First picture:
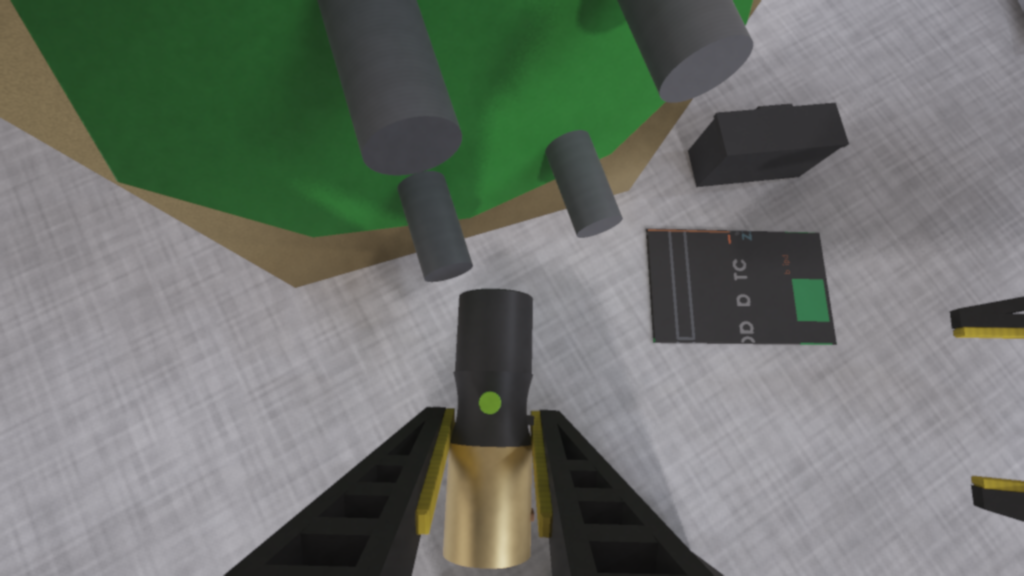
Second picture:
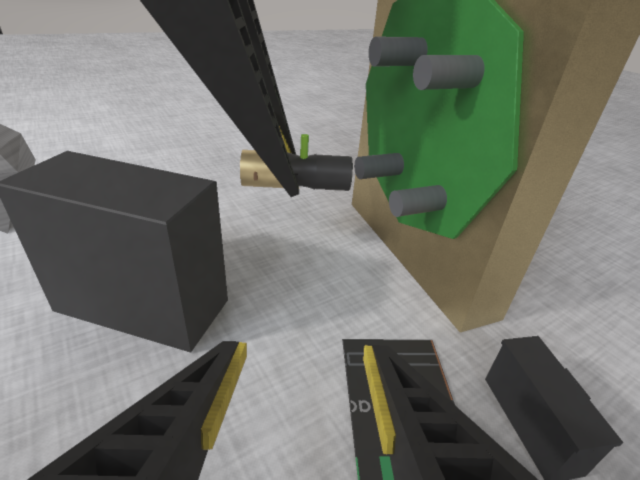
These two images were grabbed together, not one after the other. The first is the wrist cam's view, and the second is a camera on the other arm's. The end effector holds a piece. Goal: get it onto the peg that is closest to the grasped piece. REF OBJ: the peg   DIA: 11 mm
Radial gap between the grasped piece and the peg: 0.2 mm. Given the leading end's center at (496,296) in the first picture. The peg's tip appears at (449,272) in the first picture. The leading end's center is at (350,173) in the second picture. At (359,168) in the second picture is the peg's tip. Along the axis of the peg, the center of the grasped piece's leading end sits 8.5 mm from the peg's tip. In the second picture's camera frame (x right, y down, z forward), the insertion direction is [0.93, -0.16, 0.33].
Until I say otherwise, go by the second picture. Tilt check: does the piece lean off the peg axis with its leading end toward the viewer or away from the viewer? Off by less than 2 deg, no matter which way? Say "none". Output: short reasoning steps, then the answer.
If it were straight, the piece would be seen about 65° from end-on
It's seen about 83° from end-on
Its back end leans 83 - 65 = 18° away from the viewer, so its leading end points toward the viewer
=> Toward
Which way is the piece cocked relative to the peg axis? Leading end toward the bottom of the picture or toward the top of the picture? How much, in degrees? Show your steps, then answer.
Leading end at (350,173)
30 mm back along its center line: (284,170)
If it were straight, that would be at (287,180)
The difference has a component of 11.0 px toward the top of the picture
At about 2.28 px/mm, that's 11.0 / 2.28 = 4.8 mm
Its back end leans asin(4.8 / 30) = 9° that way, so its leading end points toward the bottom of the picture
=> Down, 9 deg
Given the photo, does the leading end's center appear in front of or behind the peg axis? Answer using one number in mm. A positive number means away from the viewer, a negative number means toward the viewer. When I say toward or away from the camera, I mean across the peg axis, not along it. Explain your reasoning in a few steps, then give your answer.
The second picture: leading end at (350,173), peg at (359,168)
The first picture: leading end at (496,296), peg at (449,272)
Let g be the gap along the axis, d the offset away from the second picture's camera, and s the offset downward in the second picture
s ≈ 2.2 mm
In the second picture it looks 4.2 mm out along the axis: 0.9 g + 0.44 d = 4.2
In the first picture it looks 8.0 mm across the axis (right is positive): -0.89 d + 0.46 s = 8.0
Solving: g = 8.5 mm, d = -7.9 mm
=> -7.9
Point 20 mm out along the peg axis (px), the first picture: (476,361)
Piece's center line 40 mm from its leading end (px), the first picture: (488,500)
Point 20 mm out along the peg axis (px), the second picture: (320,172)
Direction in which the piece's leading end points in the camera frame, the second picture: [1.00, 0.04, 0.06]
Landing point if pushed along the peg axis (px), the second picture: (366,171)
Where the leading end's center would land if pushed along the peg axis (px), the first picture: (484,259)
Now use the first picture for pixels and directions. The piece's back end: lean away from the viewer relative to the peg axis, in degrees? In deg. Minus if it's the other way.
-1
